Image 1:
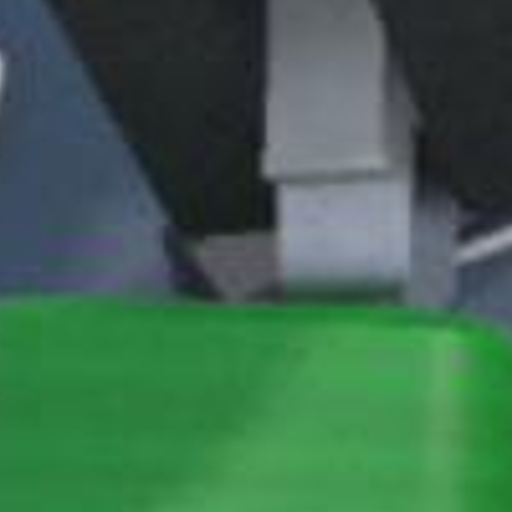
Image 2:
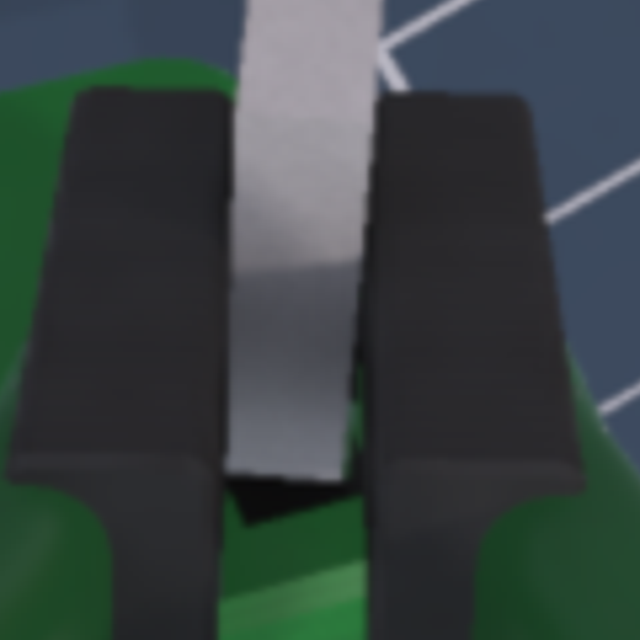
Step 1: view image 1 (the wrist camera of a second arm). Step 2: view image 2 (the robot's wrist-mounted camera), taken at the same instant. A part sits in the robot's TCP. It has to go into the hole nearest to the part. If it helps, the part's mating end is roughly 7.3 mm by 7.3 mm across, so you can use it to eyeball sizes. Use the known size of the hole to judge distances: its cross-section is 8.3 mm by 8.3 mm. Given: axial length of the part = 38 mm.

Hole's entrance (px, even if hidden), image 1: x=367, y=352
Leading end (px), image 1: x=368, y=313
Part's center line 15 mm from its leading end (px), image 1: x=371, y=34
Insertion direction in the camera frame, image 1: [-0.04, 0.97, -0.23]
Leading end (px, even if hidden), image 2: x=289, y=432
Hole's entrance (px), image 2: x=288, y=456
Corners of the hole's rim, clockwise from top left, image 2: x=199, y=422, x=331, y=387, x=380, y=491, x=244, y=528
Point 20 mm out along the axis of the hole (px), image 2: x=292, y=220
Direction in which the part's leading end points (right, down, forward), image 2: [-0.03, 0.63, 0.78]
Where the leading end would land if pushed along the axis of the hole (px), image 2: x=288, y=456
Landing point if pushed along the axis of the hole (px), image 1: x=367, y=352

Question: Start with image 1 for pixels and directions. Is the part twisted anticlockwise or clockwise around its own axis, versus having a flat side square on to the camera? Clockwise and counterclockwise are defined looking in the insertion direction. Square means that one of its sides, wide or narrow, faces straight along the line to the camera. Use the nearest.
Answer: Clockwise

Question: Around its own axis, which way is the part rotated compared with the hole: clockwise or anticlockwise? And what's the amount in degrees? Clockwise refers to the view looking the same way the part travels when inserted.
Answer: Clockwise, 24 degrees

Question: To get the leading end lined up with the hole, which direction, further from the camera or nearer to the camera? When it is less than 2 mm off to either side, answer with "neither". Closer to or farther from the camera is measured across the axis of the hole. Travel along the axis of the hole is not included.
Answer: neither

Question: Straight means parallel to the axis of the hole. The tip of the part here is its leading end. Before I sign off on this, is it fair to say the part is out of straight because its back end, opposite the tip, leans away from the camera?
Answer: No

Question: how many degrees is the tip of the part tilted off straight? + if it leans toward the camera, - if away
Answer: -7°
